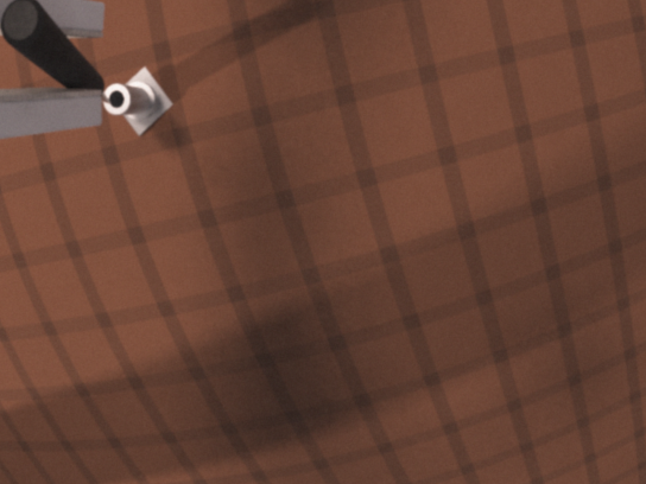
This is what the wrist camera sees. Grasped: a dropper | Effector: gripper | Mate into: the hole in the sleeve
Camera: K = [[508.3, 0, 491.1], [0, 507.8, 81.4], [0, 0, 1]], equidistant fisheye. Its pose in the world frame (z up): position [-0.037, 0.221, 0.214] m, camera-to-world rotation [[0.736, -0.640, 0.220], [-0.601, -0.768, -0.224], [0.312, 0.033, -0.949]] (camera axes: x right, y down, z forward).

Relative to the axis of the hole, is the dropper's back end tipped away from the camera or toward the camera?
Toward
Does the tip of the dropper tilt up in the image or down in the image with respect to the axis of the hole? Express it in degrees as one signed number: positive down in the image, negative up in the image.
7.7
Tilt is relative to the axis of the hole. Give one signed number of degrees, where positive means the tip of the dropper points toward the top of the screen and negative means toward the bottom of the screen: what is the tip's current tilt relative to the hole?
-7.7
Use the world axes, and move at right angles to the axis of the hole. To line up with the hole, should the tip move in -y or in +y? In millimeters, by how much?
+y, 2.8 mm
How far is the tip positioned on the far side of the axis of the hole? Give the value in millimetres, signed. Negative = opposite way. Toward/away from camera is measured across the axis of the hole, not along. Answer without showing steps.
-2.8
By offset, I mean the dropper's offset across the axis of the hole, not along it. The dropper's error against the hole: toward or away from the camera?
Toward
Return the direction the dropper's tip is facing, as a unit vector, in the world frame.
[-0.32, 0.00, -0.95]
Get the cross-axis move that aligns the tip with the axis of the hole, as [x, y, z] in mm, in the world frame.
[-1.3, 2.8, 0.2]
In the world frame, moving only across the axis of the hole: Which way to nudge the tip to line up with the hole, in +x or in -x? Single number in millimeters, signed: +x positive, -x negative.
-1.3
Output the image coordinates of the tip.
[108, 102]
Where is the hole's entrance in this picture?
[116, 99]
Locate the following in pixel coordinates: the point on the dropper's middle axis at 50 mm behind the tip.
[72, 70]
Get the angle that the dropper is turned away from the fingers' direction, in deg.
34.3°
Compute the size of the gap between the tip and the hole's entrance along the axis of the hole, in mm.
17.3 mm
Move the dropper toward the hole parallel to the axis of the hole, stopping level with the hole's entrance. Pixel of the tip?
[123, 103]
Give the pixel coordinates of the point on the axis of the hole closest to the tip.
[101, 98]
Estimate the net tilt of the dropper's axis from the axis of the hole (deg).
11.1°
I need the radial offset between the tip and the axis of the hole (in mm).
3.1 mm
